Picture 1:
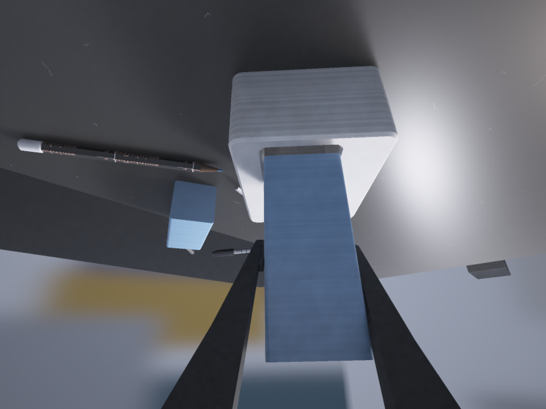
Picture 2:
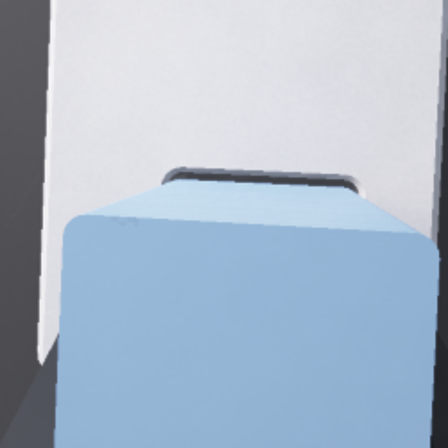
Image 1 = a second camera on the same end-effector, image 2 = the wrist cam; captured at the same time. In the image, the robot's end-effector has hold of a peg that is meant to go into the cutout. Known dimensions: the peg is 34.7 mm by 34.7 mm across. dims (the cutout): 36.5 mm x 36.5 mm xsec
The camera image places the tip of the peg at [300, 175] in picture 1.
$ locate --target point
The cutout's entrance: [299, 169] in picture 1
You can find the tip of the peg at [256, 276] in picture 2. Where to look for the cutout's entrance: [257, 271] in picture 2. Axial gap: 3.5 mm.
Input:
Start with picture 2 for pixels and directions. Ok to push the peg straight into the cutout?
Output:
Yes. It's lined up and straight, so guide it straight in.
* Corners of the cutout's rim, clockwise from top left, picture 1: [260, 149], [342, 145], [329, 186], [265, 188]
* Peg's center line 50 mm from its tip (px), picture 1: [307, 276]
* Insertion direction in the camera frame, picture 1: [-0.02, -0.90, 0.44]
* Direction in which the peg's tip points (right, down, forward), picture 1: [-0.02, -0.90, 0.44]
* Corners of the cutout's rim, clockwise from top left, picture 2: [166, 171], [361, 180], [351, 375], [158, 359]
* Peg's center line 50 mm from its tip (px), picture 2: [247, 337]
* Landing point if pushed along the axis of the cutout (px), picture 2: [256, 273]
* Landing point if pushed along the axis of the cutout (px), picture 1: [299, 169]
